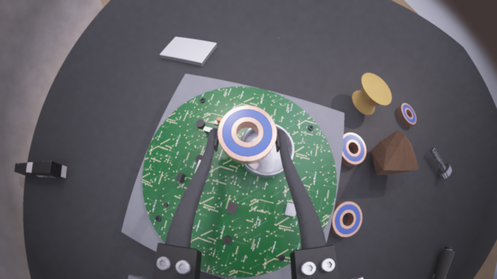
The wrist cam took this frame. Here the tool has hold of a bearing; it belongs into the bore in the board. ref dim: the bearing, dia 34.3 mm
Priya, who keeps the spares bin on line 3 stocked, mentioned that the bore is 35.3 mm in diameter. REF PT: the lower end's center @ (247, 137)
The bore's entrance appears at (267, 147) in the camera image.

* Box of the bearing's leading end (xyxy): [219, 112, 273, 164]
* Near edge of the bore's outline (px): (263, 172)
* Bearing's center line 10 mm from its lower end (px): (247, 131)
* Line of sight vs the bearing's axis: 18 degrees
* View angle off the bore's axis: 19 degrees
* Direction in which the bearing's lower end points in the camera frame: [-0.04, 0.30, 0.95]
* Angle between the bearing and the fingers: 62 degrees
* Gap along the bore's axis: 13.0 mm
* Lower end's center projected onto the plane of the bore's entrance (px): (246, 144)
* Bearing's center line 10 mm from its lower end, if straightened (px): (247, 130)
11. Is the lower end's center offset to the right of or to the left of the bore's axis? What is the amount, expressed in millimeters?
14.3 mm left
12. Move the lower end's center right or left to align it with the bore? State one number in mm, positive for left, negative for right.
-14.3
